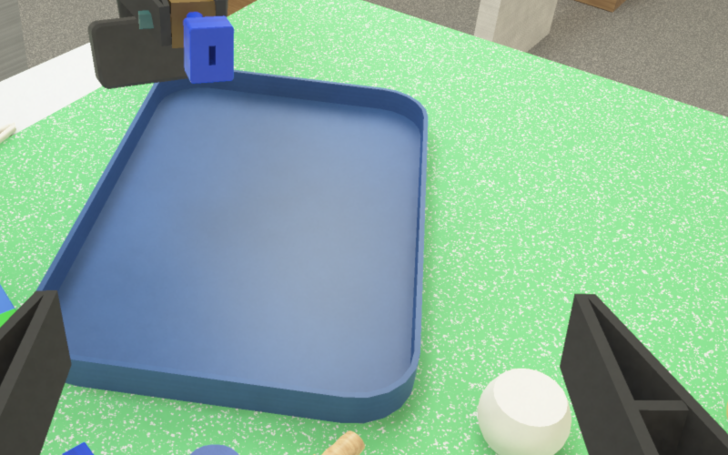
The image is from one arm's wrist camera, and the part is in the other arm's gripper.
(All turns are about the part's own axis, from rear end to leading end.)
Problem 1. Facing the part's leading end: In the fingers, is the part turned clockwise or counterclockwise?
clockwise
